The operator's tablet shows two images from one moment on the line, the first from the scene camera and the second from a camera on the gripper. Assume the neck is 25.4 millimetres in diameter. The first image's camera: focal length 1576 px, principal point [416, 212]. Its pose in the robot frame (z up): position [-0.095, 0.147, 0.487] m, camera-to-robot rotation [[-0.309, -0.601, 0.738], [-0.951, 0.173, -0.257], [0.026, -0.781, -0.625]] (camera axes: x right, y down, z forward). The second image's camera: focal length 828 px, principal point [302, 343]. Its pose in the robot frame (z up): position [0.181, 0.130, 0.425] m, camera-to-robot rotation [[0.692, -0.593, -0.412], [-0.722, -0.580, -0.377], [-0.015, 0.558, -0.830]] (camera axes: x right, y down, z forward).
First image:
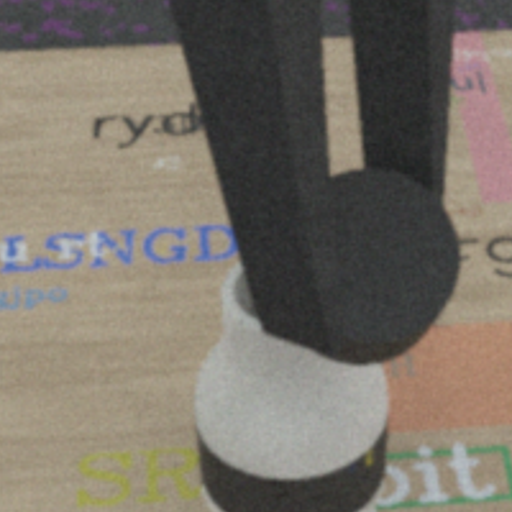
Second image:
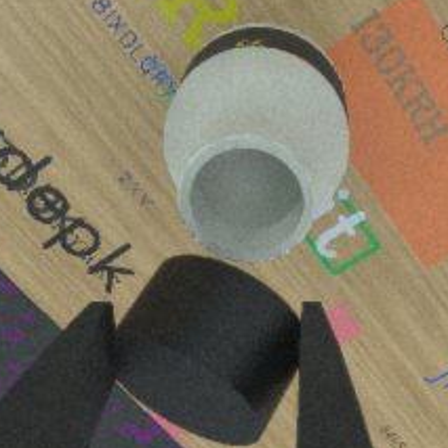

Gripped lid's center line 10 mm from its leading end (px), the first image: [365, 267]
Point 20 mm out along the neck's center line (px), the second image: [237, 254]
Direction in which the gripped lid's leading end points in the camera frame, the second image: [0.43, -0.77, 0.47]
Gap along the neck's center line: 1.08 cm
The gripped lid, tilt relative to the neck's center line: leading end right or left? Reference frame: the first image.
Left
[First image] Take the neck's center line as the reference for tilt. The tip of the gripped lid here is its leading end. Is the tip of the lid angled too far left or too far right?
Too far left
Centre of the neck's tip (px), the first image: [287, 288]
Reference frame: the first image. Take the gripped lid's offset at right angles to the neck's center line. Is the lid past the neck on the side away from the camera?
No
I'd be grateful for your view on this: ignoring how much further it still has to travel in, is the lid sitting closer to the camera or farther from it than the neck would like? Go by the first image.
closer
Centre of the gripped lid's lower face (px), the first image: [358, 282]
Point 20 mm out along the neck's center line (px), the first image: [285, 206]
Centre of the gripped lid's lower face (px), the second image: [232, 312]
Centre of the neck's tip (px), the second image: [246, 202]
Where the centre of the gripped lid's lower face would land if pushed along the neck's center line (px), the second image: [237, 283]
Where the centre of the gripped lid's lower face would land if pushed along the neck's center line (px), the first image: [358, 326]
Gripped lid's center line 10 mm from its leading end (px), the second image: [206, 355]
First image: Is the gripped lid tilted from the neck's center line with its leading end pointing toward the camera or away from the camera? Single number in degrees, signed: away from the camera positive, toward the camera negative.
33.6
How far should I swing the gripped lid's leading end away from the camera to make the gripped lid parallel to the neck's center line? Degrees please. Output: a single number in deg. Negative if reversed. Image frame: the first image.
-33.6
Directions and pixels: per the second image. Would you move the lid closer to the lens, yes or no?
Yes
